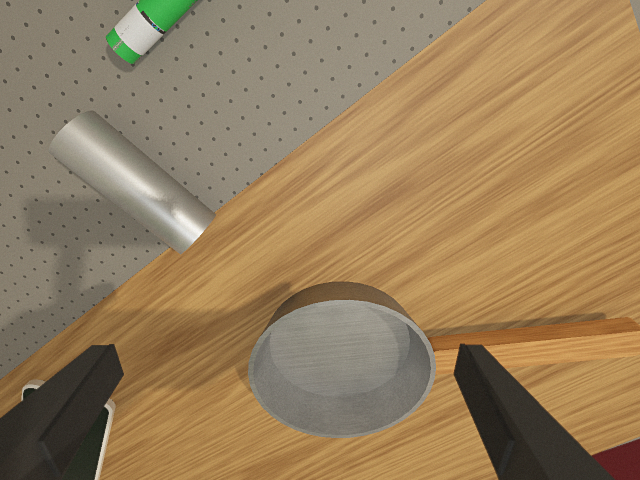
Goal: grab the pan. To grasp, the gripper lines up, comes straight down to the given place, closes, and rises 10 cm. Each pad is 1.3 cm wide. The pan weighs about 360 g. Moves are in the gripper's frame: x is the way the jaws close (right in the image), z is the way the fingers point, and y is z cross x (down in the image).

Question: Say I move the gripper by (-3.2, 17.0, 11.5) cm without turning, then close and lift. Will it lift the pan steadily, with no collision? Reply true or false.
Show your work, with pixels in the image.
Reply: Open fingertips: (200, 412) and (333, 412)
Their height above the table: 1.1 cm
Way in: a finger hits the pan at (335, 437).
Answer: false
